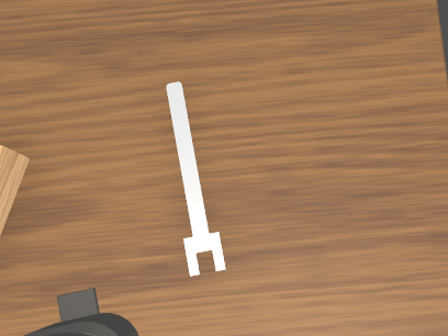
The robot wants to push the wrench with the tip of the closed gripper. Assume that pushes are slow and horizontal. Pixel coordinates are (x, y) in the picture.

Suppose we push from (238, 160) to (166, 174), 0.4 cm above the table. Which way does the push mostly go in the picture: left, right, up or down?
left

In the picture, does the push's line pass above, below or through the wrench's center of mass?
Above it

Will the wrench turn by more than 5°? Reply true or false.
true
